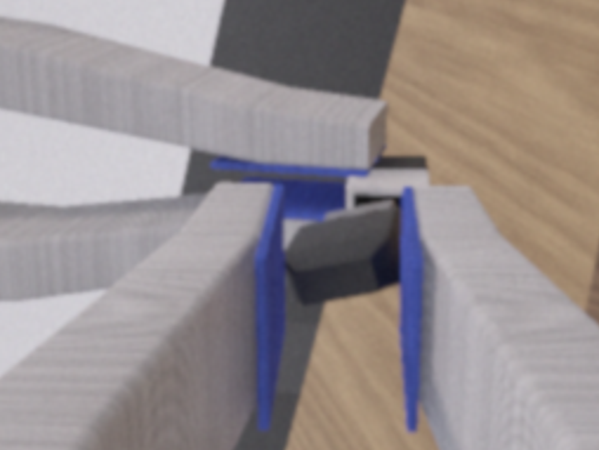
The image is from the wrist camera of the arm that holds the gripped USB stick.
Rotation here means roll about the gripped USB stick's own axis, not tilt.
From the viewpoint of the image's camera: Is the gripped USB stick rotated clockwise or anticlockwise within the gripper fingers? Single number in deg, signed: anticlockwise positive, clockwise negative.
14.2
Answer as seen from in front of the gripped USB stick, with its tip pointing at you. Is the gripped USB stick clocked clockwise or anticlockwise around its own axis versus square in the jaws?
Clockwise
